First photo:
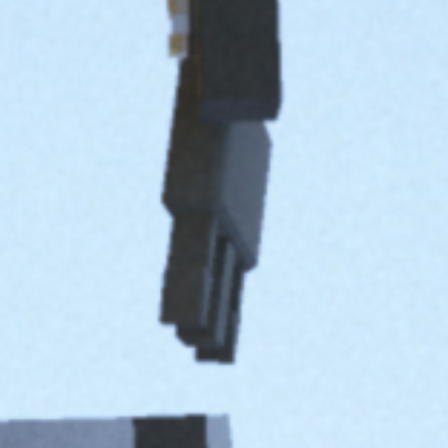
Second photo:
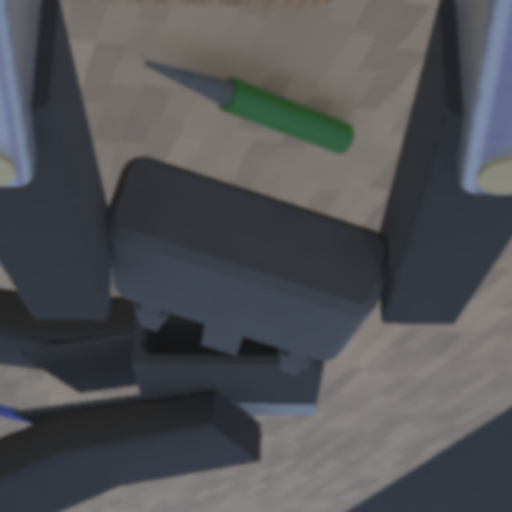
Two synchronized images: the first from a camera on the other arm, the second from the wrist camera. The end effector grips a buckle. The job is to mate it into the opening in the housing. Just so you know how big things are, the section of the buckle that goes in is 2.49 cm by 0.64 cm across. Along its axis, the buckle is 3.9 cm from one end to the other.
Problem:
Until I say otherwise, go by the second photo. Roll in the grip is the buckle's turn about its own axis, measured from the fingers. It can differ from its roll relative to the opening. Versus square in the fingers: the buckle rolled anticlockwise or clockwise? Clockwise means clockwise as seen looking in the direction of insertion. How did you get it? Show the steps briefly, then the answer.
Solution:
Across its tip, its midline runs from (147, 304) to (302, 354)
Square in the fingers, that would run from (143, 326) to (306, 332)
So it's rolled about 16° clockwise
So: clockwise

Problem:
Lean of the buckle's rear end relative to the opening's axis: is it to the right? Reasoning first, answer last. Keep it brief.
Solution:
Tip at (225, 329)
30 mm back along its center line: (243, 261)
If it were straight, that would be at (222, 219)
The difference has a component of 20.1 px to the right
At about 9.11 px/mm, that's 20.1 / 9.11 = 2.2 mm
Its rear end leans asin(2.2 / 30) = 4° that way, so its tip points to the left
So: yes

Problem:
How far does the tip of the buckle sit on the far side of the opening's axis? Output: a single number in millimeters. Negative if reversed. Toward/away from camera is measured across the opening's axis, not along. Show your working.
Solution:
The second photo: tip at (225, 329), opening at (228, 332)
The first photo: tip at (198, 344), opening at (169, 425)
Let g be the gap along the axis, d the offset away from the second photo's camera, and s the offset to the right in the second photo
s ≈ -0.5 mm
In the second photo it looks 0.5 mm out along the axis: 0.4 g + 0.92 d = 0.5
In the first photo it looks 12.1 mm out along the axis: 0.99 g - 0.1 s = 12.1
Solving: g = 12.2 mm, d = -4.7 mm
So: -4.7

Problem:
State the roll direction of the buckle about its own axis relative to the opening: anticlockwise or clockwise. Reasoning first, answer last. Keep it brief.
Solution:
Across its tip, its midline runs from (147, 304) to (302, 354)
Matched to the opening, that would run from (143, 326) to (306, 332)
So it's rolled about 16° clockwise
So: clockwise

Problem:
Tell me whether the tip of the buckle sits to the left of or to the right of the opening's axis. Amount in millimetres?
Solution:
left, 0.5 mm

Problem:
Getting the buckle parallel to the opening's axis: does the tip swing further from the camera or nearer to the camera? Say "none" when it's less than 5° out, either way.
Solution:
nearer

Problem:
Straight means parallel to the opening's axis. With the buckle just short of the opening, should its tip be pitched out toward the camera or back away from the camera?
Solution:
Out toward the camera

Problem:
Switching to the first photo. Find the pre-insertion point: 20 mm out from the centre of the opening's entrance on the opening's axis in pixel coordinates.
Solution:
(164, 294)

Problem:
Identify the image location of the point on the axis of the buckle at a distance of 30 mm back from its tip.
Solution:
(222, 157)

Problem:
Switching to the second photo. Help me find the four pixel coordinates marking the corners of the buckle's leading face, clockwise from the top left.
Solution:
(154, 283), (309, 332), (296, 375), (140, 326)

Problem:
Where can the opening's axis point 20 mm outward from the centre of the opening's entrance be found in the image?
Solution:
(227, 271)

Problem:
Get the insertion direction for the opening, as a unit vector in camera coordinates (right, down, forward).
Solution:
[-0.01, 0.35, 0.94]

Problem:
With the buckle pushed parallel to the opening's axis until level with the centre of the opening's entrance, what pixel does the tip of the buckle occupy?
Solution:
(226, 362)

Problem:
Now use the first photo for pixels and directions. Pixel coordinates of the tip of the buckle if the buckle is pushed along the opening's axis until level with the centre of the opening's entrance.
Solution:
(201, 424)
